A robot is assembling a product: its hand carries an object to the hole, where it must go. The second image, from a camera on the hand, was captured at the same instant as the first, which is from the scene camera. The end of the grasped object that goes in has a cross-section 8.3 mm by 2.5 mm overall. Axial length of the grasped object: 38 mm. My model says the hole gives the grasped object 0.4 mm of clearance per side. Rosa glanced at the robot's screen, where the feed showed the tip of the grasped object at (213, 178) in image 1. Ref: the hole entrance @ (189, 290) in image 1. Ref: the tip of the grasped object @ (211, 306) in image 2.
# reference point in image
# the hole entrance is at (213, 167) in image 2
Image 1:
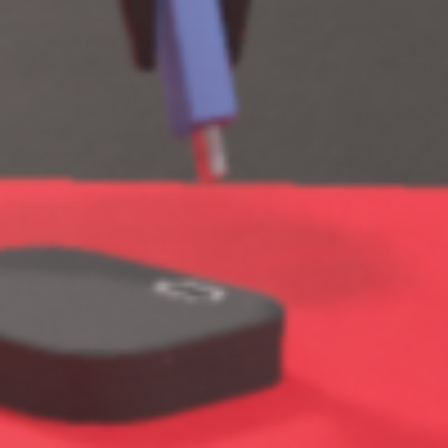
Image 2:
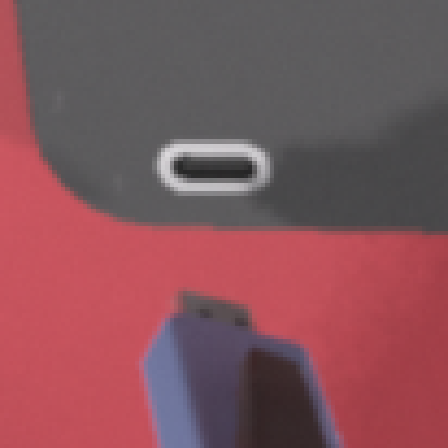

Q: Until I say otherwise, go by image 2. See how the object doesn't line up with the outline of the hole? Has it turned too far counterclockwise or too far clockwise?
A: clockwise

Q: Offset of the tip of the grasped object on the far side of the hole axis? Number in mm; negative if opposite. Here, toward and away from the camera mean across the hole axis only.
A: 5.4

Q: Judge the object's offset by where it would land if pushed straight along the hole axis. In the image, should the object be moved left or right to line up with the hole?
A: Left

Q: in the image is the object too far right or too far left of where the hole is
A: too far right
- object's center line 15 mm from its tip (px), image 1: (194, 72)
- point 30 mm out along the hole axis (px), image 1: (187, 76)
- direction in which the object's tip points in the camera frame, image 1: [0.18, 0.98, -0.01]
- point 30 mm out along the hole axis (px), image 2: (154, 347)
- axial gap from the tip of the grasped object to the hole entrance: 14.7 mm
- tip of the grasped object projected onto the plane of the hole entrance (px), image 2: (235, 222)
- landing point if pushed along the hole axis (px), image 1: (214, 281)

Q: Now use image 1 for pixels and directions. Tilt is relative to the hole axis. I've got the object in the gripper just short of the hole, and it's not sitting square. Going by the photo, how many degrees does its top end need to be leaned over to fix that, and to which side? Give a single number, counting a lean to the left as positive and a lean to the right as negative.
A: -10°
